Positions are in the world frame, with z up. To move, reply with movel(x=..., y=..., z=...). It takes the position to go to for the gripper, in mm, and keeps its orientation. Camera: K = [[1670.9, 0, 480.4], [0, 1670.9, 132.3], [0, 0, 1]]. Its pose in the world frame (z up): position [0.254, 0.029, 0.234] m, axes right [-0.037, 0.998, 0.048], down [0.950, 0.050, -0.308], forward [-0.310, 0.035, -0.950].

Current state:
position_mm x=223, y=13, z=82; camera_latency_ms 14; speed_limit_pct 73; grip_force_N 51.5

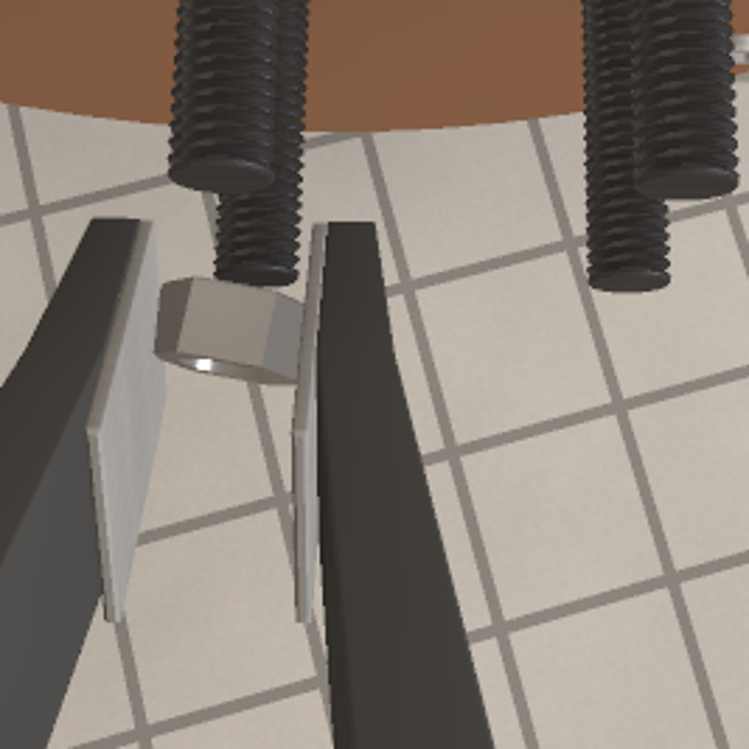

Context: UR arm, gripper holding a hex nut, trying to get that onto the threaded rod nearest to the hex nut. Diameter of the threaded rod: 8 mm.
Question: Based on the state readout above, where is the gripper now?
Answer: x=223, y=13, z=82
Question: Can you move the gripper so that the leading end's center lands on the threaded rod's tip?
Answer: movel(x=222, y=14, z=83)
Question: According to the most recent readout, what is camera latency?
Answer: 14 ms
